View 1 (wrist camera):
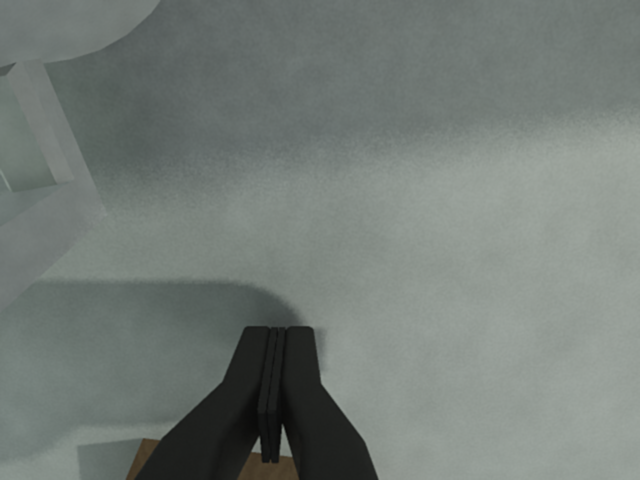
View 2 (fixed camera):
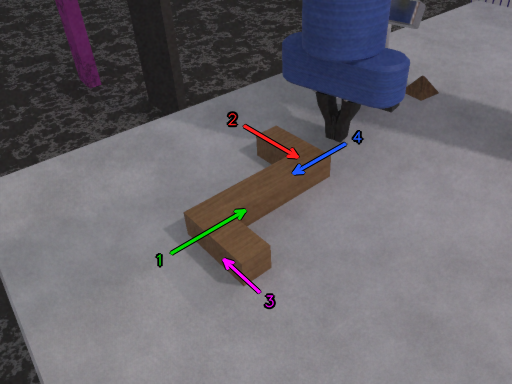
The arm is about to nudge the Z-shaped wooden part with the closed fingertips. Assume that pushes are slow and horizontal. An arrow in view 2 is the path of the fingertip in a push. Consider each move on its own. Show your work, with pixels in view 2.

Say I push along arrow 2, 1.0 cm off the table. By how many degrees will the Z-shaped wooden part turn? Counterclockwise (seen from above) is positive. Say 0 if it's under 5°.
Center of mass: (262, 192)
Path: (244, 126) to (296, 156)
Looking along the push, its line passes 6.1 cm left of the center of mass.
Pushing on the left turns it clockwise.
Answer: -21

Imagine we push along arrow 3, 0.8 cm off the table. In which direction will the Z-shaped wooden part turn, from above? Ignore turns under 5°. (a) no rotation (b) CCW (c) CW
Center of mass: (262, 192)
Path: (259, 291) to (224, 260)
Looking along the push, its line passes 6.9 cm left of the center of mass.
Pushing on the left turns it clockwise.
Answer: c
